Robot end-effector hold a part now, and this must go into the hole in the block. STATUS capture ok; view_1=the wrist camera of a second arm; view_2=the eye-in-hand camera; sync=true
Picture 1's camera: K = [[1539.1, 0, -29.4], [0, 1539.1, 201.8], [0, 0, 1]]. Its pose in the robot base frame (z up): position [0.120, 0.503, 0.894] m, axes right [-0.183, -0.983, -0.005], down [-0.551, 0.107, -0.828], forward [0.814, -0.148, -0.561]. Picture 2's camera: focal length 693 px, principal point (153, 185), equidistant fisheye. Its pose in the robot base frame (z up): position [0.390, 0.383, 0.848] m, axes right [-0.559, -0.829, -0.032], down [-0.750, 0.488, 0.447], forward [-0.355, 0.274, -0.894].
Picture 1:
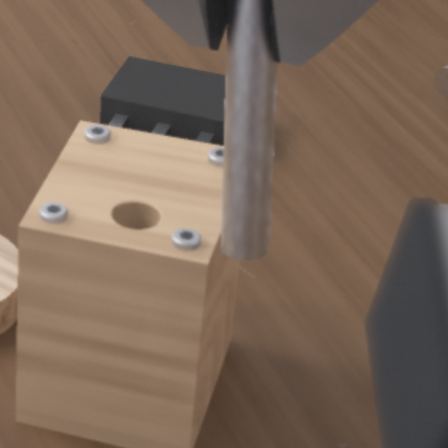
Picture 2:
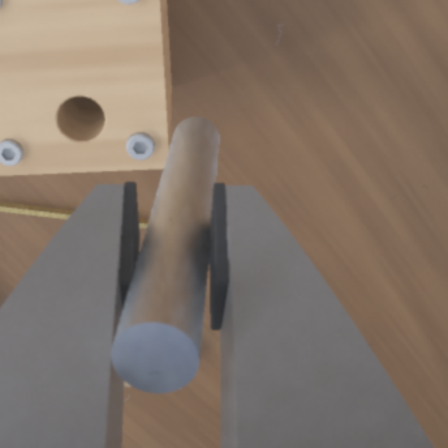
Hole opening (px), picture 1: (136, 214)
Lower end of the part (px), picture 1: (244, 248)
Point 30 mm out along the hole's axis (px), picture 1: (145, 82)
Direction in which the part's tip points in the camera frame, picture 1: [0.05, 0.88, 0.47]
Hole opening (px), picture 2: (80, 119)
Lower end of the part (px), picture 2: (196, 138)
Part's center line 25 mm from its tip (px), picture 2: (187, 186)
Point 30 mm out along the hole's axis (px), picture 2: (56, 188)
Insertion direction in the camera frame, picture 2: [0.03, -0.45, 0.89]
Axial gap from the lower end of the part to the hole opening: 0.7 mm
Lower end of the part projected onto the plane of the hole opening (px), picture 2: (196, 137)
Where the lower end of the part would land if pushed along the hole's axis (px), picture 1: (244, 250)
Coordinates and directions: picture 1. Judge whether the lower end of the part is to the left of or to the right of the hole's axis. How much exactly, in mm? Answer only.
21.3 mm right
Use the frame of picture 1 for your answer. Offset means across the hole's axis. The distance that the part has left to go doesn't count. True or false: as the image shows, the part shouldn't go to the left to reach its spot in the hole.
False
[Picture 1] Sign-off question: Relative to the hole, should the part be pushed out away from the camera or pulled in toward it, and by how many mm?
Out away from the camera, 8.9 mm
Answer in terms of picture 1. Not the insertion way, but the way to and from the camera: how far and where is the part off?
8.9 mm too close to the camera
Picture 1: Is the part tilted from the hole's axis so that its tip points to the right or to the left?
Right
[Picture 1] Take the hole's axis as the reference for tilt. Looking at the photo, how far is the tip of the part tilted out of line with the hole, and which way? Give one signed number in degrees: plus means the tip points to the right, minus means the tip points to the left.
4°
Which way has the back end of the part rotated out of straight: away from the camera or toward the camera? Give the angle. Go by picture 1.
Away from the camera, 5°
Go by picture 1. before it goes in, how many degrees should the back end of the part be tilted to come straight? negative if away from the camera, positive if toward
+5°
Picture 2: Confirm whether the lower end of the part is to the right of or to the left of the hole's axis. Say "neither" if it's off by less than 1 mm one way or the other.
Right
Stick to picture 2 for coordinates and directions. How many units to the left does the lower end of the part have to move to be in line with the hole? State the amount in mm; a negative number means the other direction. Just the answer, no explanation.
23.1
